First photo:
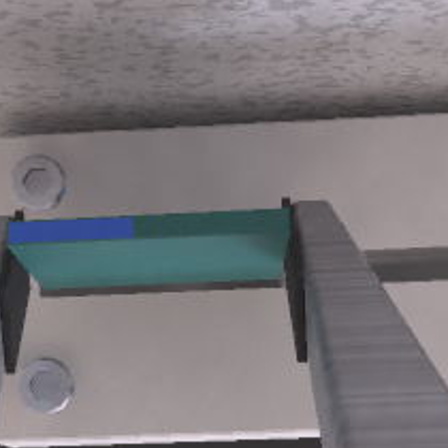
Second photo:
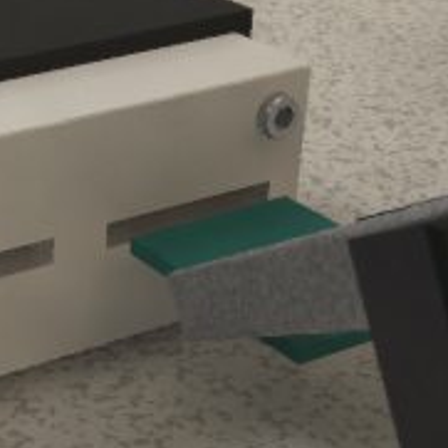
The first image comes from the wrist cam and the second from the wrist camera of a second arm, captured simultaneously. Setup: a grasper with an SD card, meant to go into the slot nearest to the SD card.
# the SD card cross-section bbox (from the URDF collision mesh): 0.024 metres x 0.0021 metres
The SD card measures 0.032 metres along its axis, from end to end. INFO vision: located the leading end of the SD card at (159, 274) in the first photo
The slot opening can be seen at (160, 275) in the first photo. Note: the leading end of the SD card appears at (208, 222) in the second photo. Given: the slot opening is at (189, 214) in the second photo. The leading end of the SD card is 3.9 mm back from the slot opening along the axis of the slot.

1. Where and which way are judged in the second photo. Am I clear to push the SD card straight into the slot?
Yes. It's lined up and straight, so push it straight in.
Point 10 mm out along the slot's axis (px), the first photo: (157, 263)
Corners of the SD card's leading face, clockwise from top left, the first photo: (42, 269), (277, 258), (279, 279), (43, 289)
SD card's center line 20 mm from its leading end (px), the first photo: (152, 246)
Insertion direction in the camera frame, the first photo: [0.12, 0.23, 0.97]
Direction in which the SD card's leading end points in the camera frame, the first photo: [0.12, 0.23, 0.97]
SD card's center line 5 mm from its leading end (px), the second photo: (232, 237)
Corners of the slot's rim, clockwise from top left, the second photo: (107, 223), (270, 180), (267, 205), (106, 249)
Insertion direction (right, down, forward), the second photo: [-0.46, -0.45, 0.76]
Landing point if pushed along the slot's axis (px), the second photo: (189, 212)
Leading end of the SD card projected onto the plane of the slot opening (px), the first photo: (161, 278)
